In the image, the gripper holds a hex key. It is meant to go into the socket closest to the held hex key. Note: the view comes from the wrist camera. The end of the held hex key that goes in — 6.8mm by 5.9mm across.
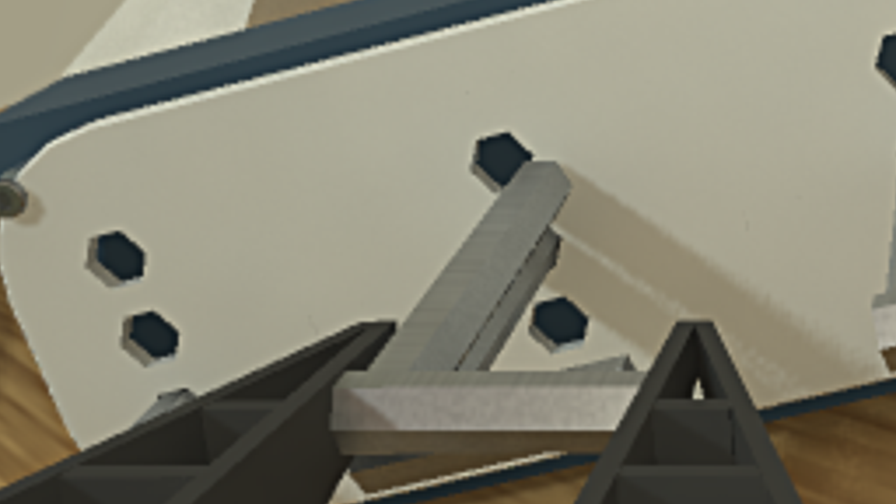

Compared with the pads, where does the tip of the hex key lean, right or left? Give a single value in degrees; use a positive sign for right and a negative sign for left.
0
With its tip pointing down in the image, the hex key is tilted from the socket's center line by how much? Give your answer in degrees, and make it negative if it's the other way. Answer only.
0
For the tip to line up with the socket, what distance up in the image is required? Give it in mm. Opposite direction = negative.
2.4
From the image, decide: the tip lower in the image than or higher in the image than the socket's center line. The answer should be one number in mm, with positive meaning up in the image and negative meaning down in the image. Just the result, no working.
-2.4
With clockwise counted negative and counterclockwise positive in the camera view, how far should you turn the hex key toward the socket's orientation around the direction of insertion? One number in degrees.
+14°
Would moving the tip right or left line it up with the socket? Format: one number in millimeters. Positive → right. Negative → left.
-4.6
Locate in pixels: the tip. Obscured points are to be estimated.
(543, 184)
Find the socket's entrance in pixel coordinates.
(501, 163)
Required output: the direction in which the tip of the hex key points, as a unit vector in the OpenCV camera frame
[0.03, -0.35, 0.94]
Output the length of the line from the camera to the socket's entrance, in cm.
21.5 cm
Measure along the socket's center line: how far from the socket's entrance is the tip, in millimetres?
0.2 mm
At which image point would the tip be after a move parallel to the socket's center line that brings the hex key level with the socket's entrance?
(544, 184)
